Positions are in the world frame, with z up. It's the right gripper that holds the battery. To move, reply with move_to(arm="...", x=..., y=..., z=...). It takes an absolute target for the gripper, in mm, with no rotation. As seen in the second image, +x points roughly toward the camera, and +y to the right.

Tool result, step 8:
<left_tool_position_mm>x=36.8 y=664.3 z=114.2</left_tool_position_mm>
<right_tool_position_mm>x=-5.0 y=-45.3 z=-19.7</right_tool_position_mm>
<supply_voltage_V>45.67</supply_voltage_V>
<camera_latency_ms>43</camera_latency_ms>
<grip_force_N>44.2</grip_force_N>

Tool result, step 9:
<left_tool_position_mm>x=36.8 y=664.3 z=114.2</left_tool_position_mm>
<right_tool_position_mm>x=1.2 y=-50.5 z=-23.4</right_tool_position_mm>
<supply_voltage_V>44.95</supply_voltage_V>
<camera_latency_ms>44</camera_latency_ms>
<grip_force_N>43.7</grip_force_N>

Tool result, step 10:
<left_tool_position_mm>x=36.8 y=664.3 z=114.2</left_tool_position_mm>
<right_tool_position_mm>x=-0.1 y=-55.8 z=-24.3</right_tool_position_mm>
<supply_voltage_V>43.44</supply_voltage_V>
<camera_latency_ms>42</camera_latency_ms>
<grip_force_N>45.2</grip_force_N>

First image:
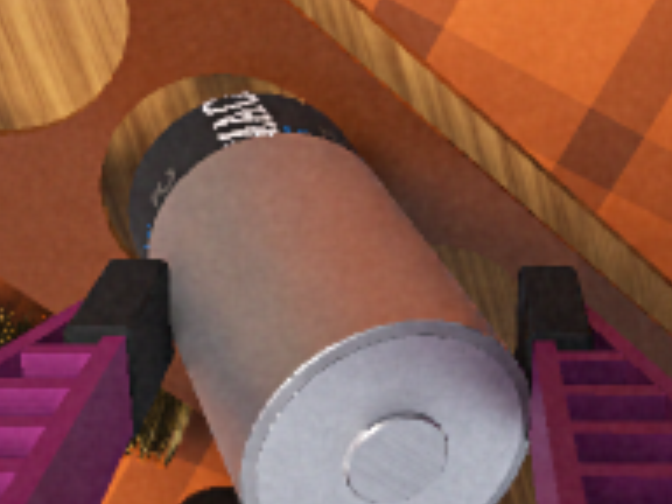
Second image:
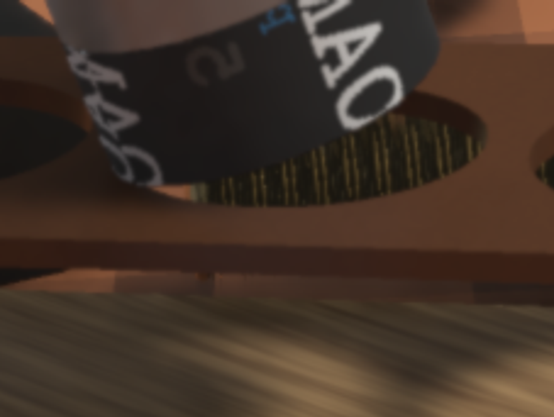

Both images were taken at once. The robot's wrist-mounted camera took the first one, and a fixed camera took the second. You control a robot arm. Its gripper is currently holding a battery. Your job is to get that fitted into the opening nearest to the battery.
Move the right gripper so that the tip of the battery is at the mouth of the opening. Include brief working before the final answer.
Now at x=-0.1 y=-55.8 z=-24.3
Move by x=-1.5 y=2.6 z=-4.5
x: -0.1 - 1.5 = -1.6
y: -55.8 + 2.6 = -53.2
z: -24.3 - 4.5 = -28.8
Answer: move_to(arm="right", x=-1.6, y=-53.2, z=-28.8)
